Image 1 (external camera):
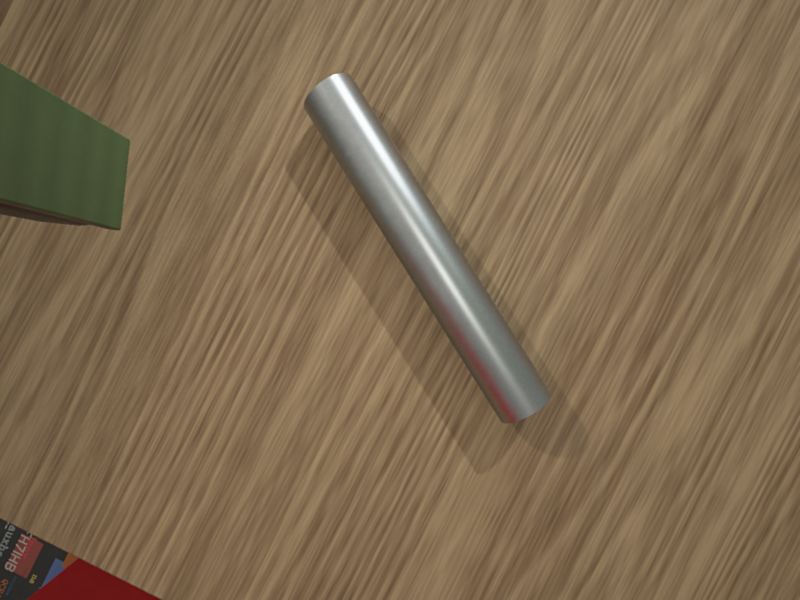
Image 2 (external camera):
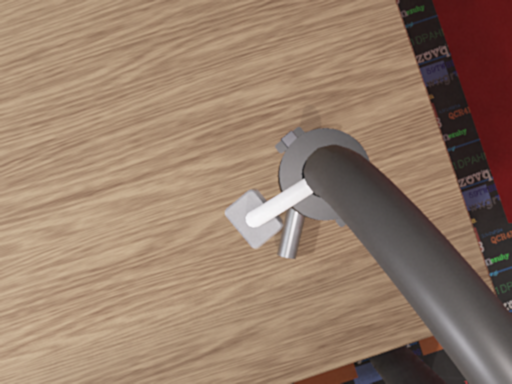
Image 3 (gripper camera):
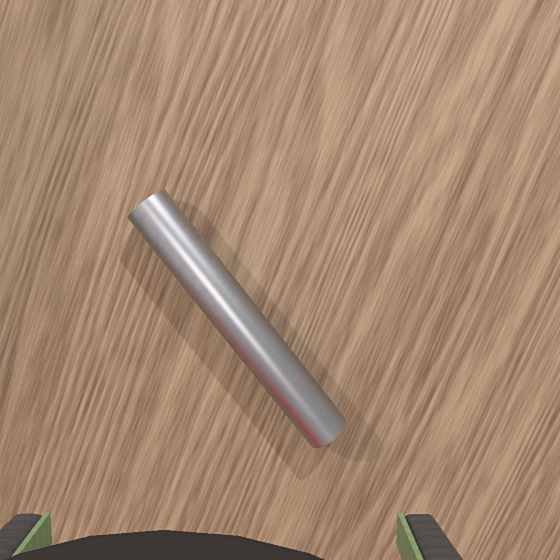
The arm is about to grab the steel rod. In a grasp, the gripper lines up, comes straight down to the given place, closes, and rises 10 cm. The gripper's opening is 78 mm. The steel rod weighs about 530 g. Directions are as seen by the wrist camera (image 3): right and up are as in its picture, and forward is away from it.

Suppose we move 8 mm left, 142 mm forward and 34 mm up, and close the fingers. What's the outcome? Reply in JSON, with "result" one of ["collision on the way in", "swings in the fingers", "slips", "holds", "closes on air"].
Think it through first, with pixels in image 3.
Open fingertips: [163, 321] and [315, 322]
Their height above the table: 15 mm
Way in: clear.
The fingers overlap it by 9 mm from their tips.
They meet a corner or a slope.
That's too steep for friction to hold.
Answer: {"result": "slips"}
